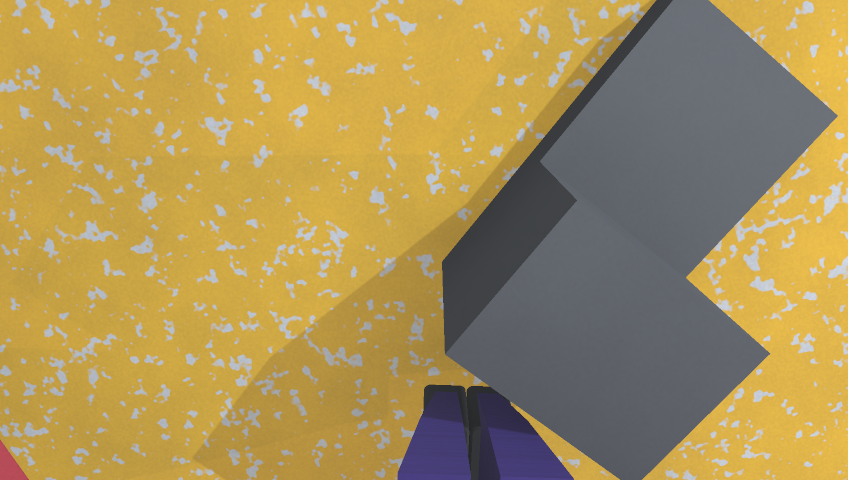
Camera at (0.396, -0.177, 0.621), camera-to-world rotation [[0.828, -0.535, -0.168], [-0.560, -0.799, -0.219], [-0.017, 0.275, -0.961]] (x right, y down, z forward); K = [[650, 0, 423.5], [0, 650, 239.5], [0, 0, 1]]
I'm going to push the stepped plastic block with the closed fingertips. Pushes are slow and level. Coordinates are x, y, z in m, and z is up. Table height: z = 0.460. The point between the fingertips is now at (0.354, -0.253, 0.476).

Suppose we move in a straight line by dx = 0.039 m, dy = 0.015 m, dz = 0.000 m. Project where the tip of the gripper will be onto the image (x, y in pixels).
(567, 284)

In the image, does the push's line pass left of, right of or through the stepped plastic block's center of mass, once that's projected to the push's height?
Through it

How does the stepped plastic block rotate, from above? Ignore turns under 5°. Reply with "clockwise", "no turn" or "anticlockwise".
no turn

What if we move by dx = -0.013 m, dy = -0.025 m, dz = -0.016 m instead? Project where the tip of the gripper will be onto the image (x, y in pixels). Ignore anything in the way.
(471, 471)

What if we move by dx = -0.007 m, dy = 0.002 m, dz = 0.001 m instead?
(436, 423)
